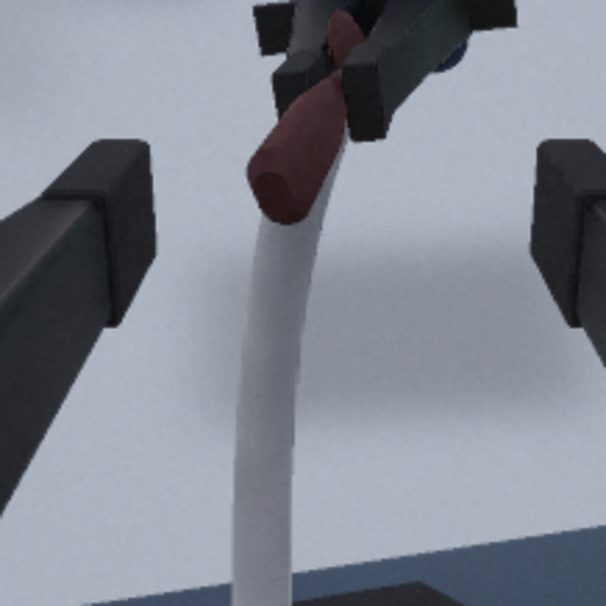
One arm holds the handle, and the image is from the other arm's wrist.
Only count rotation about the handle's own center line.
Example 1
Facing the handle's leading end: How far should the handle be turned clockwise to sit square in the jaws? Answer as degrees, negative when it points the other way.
+13
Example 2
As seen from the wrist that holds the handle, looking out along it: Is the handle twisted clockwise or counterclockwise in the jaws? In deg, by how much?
Clockwise, 13 degrees
